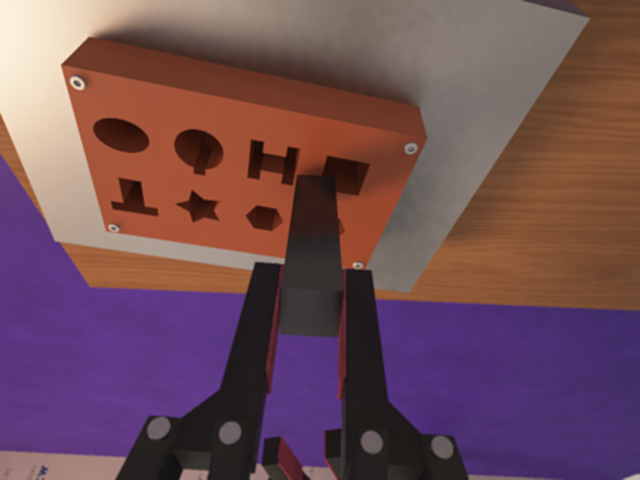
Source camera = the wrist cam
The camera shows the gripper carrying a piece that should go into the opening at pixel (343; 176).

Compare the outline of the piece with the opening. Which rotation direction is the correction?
Clockwise
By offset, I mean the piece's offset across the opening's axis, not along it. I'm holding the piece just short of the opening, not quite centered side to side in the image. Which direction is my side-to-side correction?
Rightward.
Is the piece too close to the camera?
No.
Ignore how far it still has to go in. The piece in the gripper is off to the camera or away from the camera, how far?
Away from the camera, 6.7 mm.
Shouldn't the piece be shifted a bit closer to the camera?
Yes
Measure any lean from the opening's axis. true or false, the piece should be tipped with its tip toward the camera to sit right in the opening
true
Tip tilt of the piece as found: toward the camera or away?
As found, the tip is tilted 17.7° away from the camera.
